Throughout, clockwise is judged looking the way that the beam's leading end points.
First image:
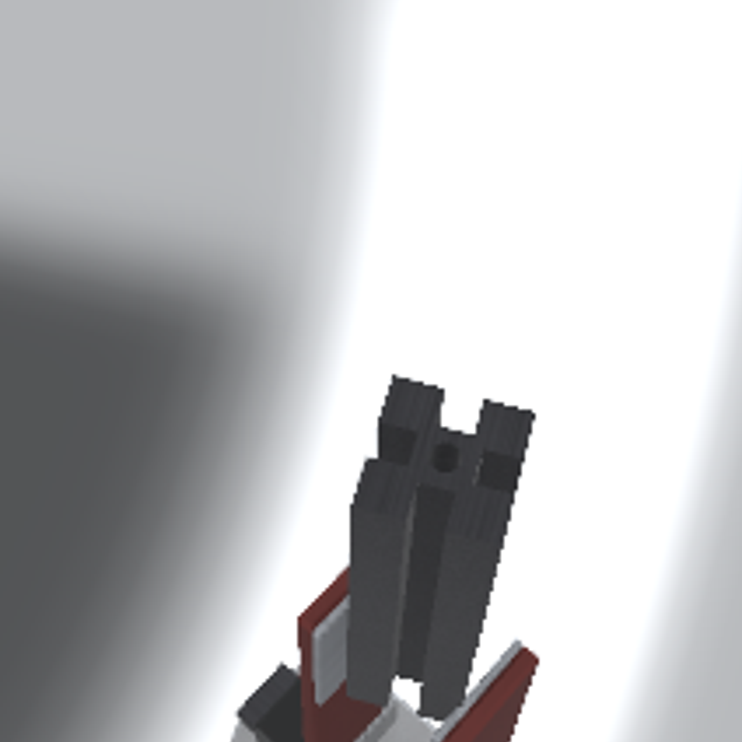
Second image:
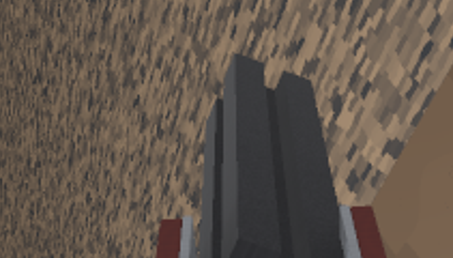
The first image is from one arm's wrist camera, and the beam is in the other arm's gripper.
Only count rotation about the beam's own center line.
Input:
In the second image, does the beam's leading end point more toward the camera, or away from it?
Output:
Away

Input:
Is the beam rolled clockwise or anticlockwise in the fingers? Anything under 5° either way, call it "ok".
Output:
Clockwise

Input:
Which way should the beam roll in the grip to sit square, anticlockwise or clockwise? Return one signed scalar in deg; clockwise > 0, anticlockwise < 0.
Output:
-26

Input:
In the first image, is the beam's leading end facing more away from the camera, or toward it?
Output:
Toward
